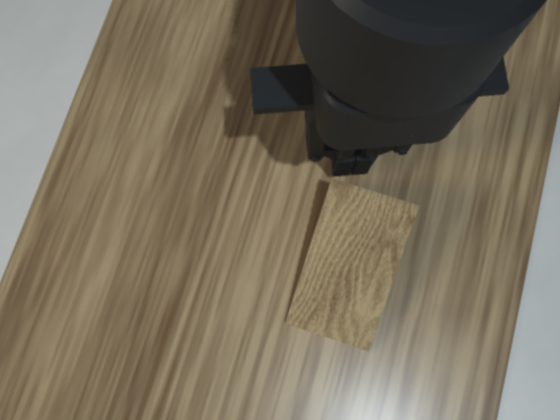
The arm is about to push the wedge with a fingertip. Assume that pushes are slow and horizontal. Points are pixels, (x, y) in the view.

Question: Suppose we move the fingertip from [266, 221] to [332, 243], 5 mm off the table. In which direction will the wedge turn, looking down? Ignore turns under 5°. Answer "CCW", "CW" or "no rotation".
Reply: no rotation
